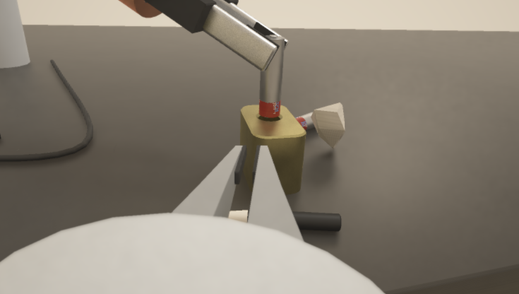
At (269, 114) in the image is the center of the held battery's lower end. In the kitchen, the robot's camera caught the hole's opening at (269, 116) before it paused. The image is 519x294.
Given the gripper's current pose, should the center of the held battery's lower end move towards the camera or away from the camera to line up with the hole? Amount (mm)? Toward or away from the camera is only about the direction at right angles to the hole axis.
Hard to tell from this view: somewhere between 3 mm towards and 7 mm away. I'd look again from closer, or from another side.
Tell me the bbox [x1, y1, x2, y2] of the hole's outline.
[258, 112, 280, 120]
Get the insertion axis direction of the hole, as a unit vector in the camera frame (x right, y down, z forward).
[-0.05, 0.92, 0.40]
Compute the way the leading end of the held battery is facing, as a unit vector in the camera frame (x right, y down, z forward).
[-0.05, 0.91, 0.40]
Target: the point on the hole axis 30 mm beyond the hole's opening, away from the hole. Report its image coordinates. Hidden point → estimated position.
(271, 82)
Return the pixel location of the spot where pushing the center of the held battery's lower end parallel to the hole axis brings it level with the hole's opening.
(269, 116)
